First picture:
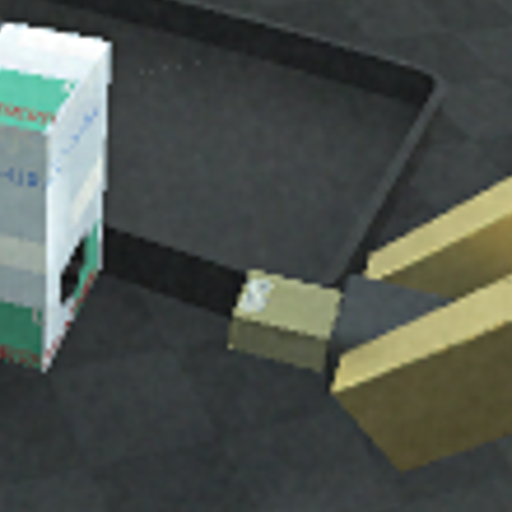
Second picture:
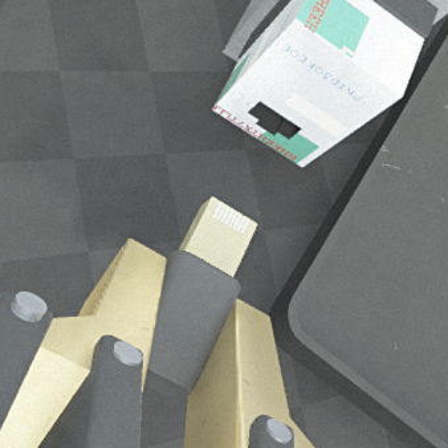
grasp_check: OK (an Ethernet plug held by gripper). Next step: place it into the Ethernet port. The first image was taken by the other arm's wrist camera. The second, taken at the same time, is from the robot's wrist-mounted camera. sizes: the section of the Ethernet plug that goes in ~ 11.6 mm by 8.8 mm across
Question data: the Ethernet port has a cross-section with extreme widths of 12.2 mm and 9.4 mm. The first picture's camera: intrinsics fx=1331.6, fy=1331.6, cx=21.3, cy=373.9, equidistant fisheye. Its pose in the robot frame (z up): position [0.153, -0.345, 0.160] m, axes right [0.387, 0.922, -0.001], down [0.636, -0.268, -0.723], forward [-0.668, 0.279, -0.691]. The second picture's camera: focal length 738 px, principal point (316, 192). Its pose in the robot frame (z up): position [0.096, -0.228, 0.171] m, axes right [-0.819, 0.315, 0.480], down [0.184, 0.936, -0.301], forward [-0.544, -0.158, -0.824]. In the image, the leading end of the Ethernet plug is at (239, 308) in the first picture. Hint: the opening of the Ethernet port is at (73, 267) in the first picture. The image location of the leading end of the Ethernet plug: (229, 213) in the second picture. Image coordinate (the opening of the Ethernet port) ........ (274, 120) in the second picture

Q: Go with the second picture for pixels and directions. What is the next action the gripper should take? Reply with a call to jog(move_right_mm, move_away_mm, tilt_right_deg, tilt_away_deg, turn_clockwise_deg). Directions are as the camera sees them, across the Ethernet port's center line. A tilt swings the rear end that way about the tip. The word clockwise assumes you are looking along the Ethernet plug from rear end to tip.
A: jog(0.0, 0.0, 0, 0, 0)
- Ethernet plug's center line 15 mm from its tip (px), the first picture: (333, 332)
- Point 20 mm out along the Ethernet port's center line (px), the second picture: (241, 188)
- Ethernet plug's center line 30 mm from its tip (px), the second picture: (169, 336)
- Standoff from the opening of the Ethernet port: 27.0 mm
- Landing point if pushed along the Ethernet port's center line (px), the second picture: (274, 120)
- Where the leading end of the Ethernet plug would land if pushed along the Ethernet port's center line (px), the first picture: (73, 267)
